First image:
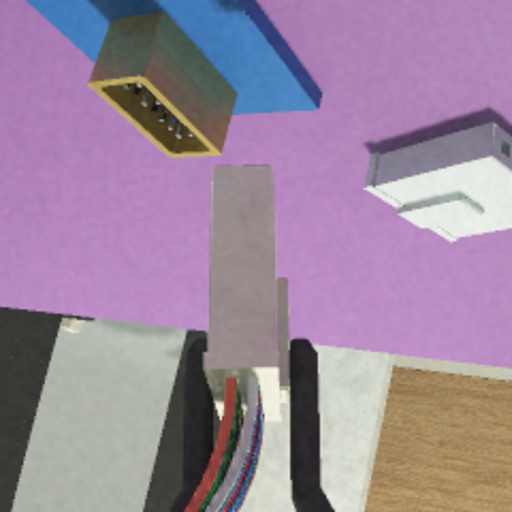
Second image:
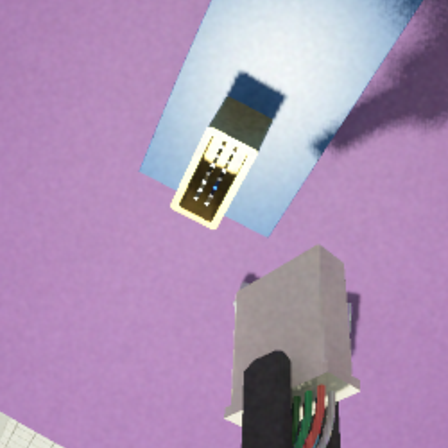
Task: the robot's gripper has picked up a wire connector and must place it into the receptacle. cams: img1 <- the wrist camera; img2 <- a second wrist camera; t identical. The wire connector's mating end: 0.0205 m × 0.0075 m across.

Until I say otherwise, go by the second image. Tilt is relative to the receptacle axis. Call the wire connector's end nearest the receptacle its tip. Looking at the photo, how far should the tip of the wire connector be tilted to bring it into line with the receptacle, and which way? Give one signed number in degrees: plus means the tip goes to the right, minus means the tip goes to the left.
14.5°

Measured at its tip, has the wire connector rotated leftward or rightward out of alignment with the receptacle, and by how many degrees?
Leftward, 14.5°

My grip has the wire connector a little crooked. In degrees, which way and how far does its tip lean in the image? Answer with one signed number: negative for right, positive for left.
14.5°

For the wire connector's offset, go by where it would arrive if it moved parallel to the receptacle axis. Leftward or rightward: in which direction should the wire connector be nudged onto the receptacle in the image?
Leftward

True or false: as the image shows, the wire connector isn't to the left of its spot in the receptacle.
True

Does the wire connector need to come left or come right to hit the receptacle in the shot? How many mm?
Left, 21 mm

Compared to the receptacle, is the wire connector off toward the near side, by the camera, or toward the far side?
Toward the far side, 1 mm.

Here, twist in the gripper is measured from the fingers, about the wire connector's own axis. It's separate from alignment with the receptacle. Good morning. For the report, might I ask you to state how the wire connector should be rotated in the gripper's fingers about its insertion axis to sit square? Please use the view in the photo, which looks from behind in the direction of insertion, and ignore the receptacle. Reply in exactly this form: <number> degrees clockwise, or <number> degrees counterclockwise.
2.9 degrees clockwise

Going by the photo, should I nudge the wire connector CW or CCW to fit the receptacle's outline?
Nudge it 23.6° CCW.

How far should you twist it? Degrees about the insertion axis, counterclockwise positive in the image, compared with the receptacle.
+23.6

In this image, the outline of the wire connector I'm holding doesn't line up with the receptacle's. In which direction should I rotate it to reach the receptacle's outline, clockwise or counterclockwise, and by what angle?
Counterclockwise, 23.6°.
